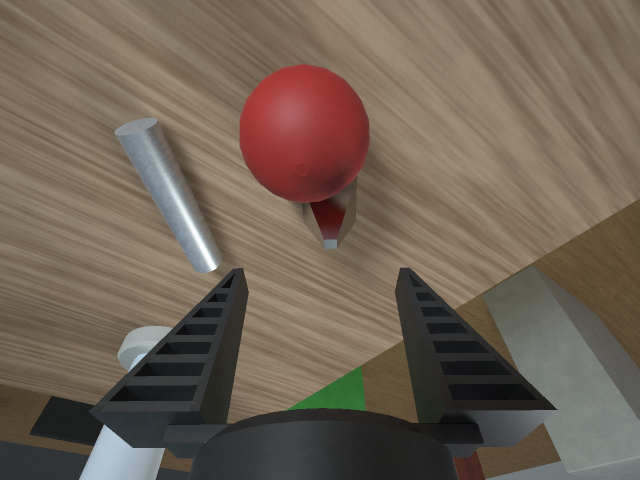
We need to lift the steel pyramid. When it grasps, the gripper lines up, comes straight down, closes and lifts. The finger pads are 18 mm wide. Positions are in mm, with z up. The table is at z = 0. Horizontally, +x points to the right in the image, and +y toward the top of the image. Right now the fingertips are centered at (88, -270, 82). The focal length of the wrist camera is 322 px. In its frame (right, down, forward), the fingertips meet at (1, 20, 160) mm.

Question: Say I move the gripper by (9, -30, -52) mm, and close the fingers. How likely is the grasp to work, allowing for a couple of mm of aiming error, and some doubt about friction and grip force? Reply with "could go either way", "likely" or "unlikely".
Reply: unlikely

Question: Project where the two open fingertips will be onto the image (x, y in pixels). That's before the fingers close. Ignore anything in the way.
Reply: (279, 251) and (389, 251)

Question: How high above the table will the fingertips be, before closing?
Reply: 30 mm

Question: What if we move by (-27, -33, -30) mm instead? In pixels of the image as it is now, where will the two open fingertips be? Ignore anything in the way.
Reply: (219, 280) and (338, 279)

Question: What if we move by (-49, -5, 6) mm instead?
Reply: (146, 296) and (298, 295)

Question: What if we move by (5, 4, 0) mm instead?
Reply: (255, 275) and (408, 274)

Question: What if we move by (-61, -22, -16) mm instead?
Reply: (151, 284) and (281, 284)

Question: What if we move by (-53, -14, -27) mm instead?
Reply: (167, 261) and (294, 261)

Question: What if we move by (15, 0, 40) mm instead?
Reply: (265, 355) and (452, 354)

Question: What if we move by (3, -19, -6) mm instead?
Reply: (259, 295) and (396, 294)

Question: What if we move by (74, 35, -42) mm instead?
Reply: (391, 175) and (535, 174)
